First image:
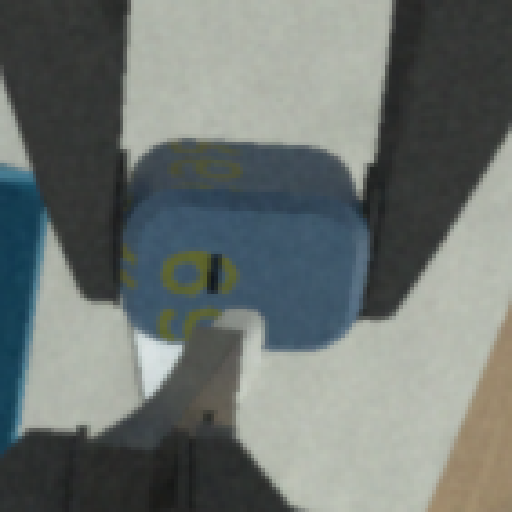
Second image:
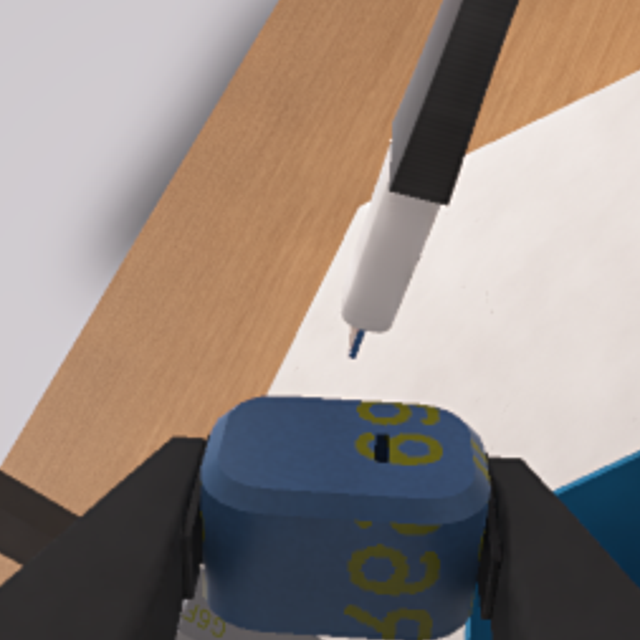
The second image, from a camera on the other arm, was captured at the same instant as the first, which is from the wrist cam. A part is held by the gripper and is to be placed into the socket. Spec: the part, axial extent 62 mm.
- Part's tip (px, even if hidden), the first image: [247, 334]
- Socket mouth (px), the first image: [213, 274]
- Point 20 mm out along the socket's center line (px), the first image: [217, 364]
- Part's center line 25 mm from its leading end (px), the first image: [206, 388]
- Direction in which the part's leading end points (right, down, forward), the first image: [0.25, -0.21, 0.94]
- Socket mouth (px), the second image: [382, 447]
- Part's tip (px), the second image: [352, 342]
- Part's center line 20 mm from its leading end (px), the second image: [417, 168]
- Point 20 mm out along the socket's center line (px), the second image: [398, 255]
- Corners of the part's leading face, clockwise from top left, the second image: [350, 324], [358, 326], [355, 360], [347, 358]
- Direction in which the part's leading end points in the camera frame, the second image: [-0.24, 0.64, 0.73]
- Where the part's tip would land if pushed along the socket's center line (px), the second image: [346, 435]
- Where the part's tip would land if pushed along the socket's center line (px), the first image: [243, 289]

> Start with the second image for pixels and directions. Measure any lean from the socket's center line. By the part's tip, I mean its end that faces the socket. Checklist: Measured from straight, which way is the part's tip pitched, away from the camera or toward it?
The tip is pitched 17° away from the camera.

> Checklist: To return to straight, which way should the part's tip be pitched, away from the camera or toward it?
The tip should be pitched 17° toward the camera.

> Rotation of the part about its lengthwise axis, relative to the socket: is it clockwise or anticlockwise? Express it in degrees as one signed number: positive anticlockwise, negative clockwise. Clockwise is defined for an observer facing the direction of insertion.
1

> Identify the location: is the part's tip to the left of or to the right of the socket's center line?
Left

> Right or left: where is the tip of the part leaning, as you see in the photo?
left

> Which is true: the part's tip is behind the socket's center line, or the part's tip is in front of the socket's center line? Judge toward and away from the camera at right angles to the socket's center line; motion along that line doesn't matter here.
Behind

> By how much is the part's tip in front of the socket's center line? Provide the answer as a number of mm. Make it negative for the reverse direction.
-1.7
